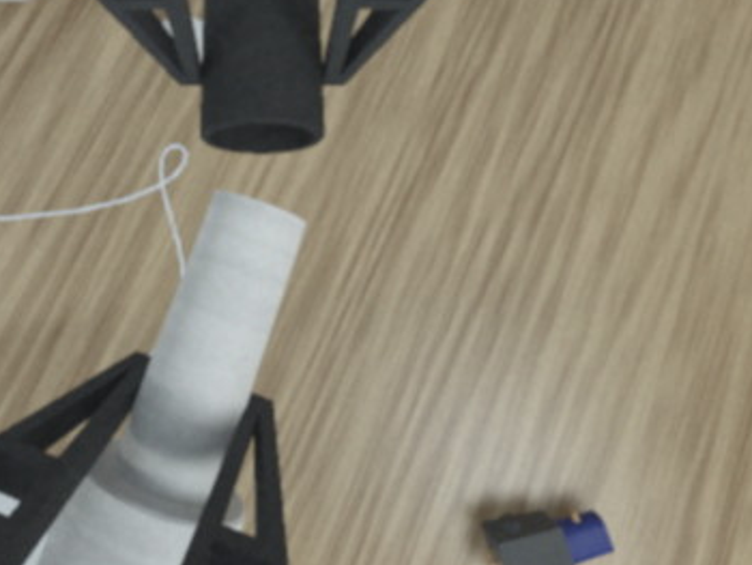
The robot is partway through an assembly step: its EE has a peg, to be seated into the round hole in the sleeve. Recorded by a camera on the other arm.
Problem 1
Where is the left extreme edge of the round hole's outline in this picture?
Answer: (209, 139)
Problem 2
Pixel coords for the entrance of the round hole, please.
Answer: (262, 139)
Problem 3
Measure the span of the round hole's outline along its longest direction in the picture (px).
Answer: 106 px
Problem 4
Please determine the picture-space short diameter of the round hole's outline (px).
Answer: 29 px
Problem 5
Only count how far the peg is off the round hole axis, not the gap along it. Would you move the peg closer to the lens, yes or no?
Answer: No
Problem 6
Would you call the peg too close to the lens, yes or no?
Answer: Yes
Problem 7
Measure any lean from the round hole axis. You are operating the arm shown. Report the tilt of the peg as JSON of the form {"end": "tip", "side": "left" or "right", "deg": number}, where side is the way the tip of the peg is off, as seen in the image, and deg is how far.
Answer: {"end": "tip", "side": "right", "deg": 20}
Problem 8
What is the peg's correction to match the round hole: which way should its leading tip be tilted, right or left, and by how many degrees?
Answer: Left, 20 degrees
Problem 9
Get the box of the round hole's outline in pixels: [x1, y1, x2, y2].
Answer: [209, 123, 315, 152]
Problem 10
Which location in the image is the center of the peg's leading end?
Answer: (260, 207)
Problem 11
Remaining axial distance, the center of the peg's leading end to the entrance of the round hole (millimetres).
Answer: 14 mm
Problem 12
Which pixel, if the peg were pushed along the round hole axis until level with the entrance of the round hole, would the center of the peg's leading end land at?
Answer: (259, 133)
